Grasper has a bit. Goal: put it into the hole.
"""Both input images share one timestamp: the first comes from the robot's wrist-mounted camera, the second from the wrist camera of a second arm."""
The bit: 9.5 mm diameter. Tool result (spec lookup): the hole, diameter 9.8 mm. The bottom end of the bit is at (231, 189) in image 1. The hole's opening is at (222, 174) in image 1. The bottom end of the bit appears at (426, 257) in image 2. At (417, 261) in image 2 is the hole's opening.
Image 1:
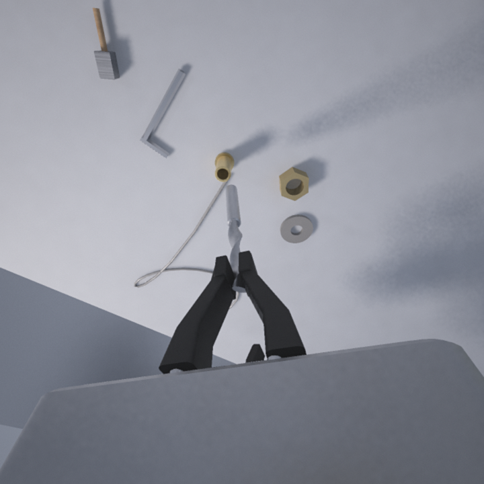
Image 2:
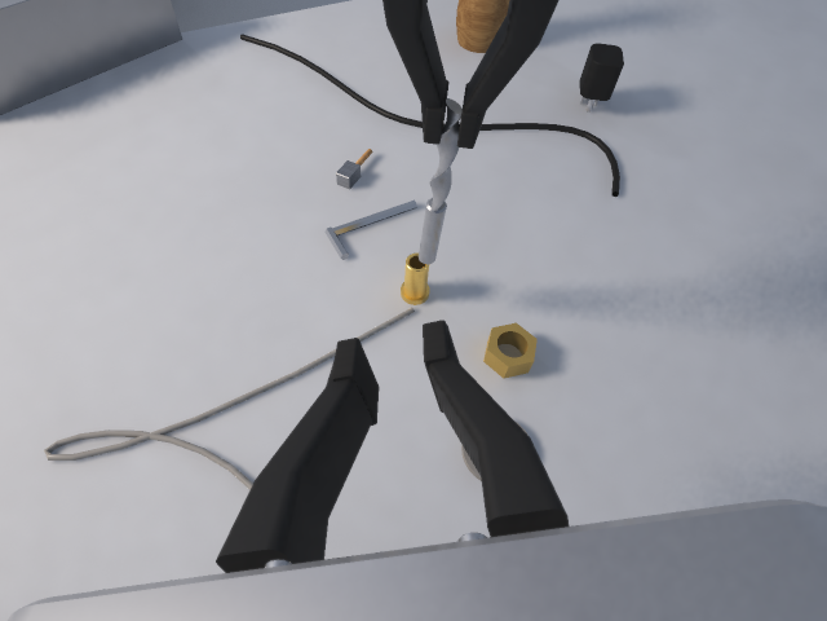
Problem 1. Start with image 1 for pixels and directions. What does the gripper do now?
Tilt the bit's back end 5 deg left and 6 deg toward the camera, pivoting on its leading end. Move the bit 8.1 mm left and 5.6 mm toward the camera. Then push it straight in.

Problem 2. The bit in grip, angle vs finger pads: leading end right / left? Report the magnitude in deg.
Left, 3 deg
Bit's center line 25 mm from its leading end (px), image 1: (232, 207)
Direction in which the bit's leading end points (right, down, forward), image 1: [-0.08, -0.69, 0.72]
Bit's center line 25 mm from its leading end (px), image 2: (432, 229)
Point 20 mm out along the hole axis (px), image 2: (419, 237)
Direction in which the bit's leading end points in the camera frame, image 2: [-0.07, 0.47, 0.88]
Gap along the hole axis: 13.9 mm
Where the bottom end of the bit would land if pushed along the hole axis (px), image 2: (425, 274)
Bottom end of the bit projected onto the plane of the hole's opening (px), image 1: (231, 181)
